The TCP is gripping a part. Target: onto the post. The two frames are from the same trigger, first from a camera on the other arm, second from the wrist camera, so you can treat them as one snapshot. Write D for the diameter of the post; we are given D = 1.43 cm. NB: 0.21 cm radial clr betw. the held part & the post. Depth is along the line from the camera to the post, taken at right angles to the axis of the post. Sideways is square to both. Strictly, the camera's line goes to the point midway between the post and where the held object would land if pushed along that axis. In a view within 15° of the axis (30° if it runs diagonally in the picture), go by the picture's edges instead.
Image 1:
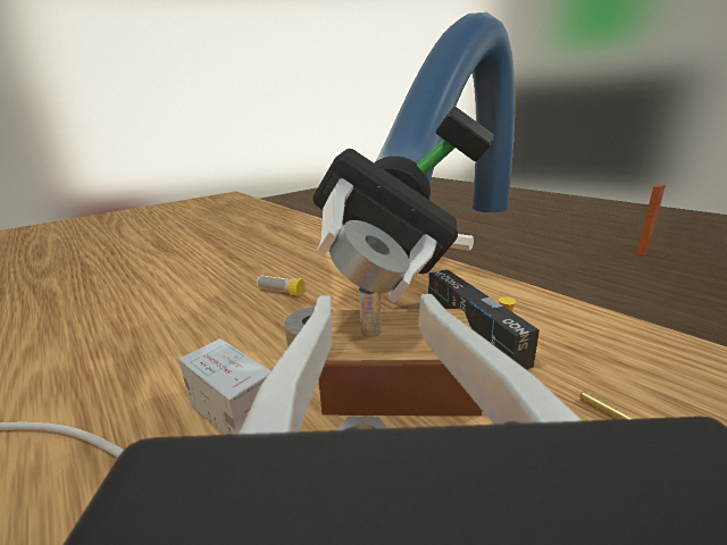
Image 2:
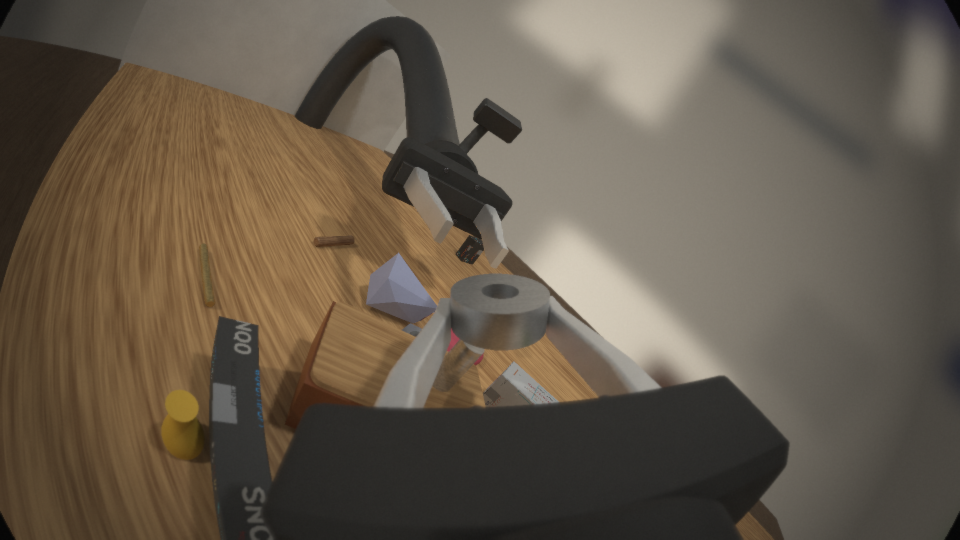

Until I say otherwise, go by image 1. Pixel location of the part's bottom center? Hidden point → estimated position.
(362, 266)
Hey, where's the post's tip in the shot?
(369, 289)
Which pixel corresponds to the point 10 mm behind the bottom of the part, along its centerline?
(370, 255)
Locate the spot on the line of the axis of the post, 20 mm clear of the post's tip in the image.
(368, 261)
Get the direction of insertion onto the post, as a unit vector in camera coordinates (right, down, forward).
[0.04, 0.93, 0.38]
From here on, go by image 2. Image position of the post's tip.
(473, 343)
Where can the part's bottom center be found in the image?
(498, 324)
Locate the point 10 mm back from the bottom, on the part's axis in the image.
(499, 307)
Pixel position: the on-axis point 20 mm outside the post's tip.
(496, 317)
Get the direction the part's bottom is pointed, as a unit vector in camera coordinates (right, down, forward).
[-0.02, 0.94, 0.34]
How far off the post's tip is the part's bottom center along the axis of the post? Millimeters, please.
16.7 mm
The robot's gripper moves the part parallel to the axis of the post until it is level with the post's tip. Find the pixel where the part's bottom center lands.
(479, 346)
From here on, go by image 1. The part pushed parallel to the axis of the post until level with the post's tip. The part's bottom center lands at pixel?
(363, 289)
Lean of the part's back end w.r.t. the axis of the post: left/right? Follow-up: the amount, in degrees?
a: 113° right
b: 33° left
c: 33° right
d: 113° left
c
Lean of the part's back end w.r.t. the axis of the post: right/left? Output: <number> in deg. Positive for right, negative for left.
33
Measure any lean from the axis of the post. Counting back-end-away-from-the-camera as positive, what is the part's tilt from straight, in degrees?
-11 degrees
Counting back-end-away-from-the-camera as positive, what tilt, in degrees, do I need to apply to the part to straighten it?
11 degrees
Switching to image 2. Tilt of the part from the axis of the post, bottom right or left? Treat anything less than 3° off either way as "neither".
Right
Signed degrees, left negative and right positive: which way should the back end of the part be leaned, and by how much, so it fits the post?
+33°
